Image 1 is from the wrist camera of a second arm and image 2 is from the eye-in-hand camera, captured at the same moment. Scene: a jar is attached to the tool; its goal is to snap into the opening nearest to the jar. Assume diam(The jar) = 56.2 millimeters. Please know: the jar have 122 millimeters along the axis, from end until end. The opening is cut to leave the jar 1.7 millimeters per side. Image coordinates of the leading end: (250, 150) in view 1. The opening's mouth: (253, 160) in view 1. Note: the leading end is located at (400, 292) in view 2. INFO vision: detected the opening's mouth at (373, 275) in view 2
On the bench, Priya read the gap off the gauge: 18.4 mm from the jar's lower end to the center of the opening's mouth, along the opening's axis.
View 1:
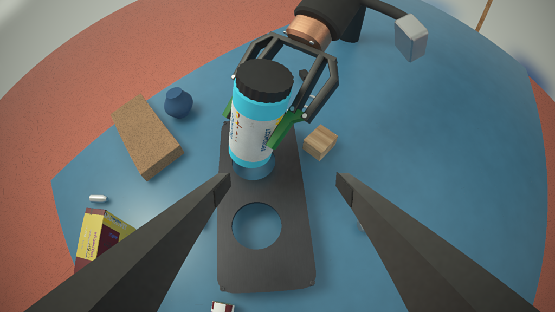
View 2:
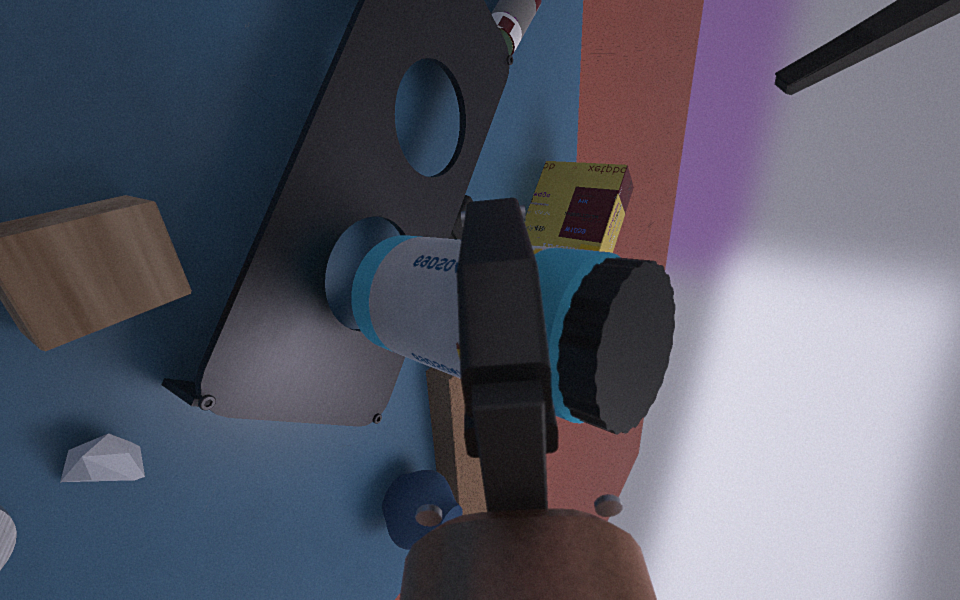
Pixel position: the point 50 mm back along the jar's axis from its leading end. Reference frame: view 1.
(255, 125)
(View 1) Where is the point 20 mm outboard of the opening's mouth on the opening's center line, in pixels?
(252, 152)
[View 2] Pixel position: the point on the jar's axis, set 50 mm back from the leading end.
(472, 309)
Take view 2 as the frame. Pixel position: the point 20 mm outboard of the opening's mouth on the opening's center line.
(402, 282)
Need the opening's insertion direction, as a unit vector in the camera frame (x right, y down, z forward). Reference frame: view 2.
[-0.82, -0.21, 0.53]
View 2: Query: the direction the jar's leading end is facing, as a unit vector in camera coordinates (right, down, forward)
[-0.71, -0.15, 0.69]
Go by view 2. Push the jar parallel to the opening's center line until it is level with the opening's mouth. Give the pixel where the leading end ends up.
(374, 285)
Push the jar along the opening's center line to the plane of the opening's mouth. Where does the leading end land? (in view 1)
(251, 157)
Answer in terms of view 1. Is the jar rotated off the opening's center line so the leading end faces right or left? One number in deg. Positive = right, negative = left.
-12
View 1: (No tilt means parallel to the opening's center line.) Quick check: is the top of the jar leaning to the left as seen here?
No.
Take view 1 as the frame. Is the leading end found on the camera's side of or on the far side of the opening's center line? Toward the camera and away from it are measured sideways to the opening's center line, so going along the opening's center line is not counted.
far side
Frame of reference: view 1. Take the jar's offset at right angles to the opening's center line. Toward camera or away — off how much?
5 mm away from the camera.
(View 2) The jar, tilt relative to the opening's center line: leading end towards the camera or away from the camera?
away
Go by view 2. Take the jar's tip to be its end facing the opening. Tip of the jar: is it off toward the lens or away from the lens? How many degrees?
Away from the lens, 11°
